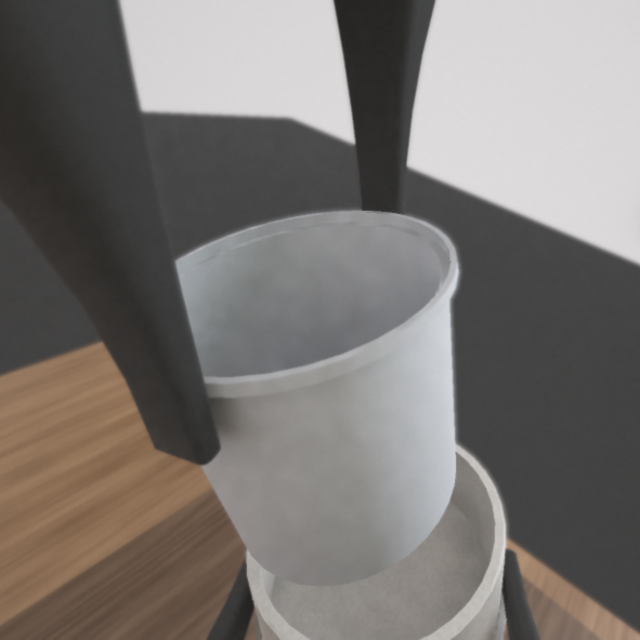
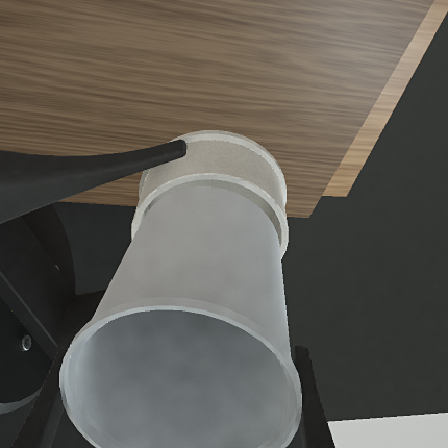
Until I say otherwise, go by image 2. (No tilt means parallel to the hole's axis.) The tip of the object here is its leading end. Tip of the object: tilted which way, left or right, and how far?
5° to the right
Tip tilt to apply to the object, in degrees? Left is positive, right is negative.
+5°
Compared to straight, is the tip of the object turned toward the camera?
No
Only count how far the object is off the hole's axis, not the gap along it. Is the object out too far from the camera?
No
